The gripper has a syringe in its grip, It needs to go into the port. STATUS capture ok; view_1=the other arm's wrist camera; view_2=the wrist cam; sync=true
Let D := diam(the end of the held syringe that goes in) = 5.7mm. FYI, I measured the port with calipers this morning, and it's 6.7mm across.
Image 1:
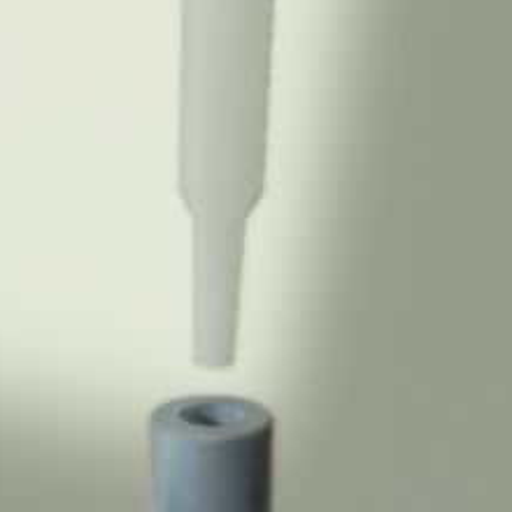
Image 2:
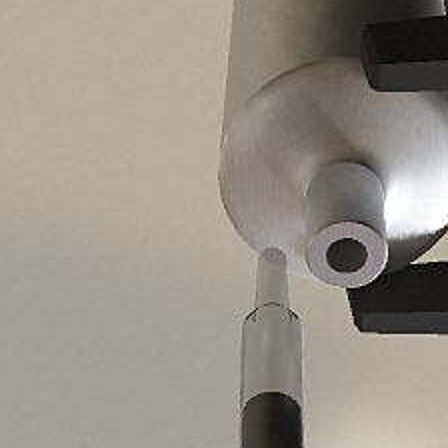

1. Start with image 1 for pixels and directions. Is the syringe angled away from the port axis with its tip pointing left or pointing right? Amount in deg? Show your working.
Tip at (213, 362)
30 mm back along its center line: (225, 75)
If it were straight, that would be at (214, 74)
The difference has a component of 10.8 px right
At about 9.99 px/mm, that's 10.8 / 9.99 = 1.1 mm
Its rear end leans asin(1.1 / 30) = 2° that way, so its tip points left
So: 2° left
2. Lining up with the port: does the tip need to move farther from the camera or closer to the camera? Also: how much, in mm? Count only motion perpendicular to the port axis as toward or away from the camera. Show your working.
Image 1: tip at (213, 362), port at (211, 414)
Image 2: tip at (272, 259), port at (346, 255)
Let g be the gap along the axis, d the offset away from image 1's camera, and s the offset to the right in image 1
s ≈ 0.3 mm
In image 1 it looks 5.7 mm out along the axis: 0.94 g + 0.35 d = 5.7
In image 2 it looks -11.8 mm across the axis (right is positive): -1.0 d + 0.08 s = -11.8
Solving: g = 1.7 mm, d = 11.8 mm
So: 11.8 mm closer
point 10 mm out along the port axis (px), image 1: (211, 320)
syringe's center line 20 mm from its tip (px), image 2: (272, 335)
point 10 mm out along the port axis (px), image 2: (348, 293)
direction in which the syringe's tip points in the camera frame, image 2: [0.00, -0.72, 0.69]
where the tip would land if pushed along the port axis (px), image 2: (272, 253)
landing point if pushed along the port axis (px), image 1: (213, 377)
